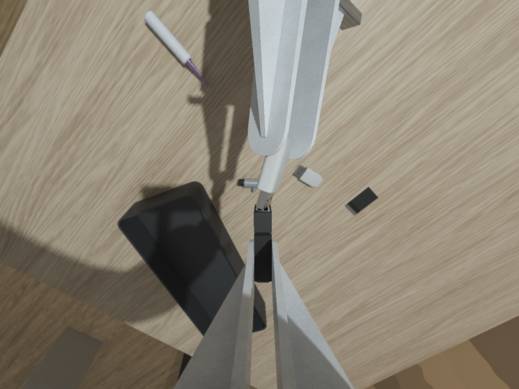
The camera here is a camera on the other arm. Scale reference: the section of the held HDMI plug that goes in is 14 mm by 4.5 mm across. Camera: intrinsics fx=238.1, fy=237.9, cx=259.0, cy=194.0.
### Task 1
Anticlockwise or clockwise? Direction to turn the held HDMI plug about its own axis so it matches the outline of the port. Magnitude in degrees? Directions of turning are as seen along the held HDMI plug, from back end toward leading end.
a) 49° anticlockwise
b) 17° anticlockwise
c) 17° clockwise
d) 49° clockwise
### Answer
b

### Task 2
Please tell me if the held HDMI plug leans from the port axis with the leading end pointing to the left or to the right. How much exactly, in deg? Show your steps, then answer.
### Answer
Leading end at (262, 205)
20 mm back along its center line: (274, 167)
If it were straight, that would be at (262, 165)
The difference has a component of 11.7 px to the right
At about 2.06 px/mm, that's 11.7 / 2.06 = 5.7 mm
Its back end leans asin(5.7 / 20) = 17° that way, so its leading end points to the left
Answer: Left, 17°

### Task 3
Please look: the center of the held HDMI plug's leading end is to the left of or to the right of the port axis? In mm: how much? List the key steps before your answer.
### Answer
Leading end at (262, 205), port at (262, 207)
Gap along the axis ≈ 0.9 mm
Pushed straight in, it lands at (262, 207)
Its miss has a component of 0.0 px to the right
Scale that way ≈ 1.98 px/mm
Offset = 0.0 / 1.98 = 0.0 mm
Answer: 0.0 mm
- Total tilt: 17°
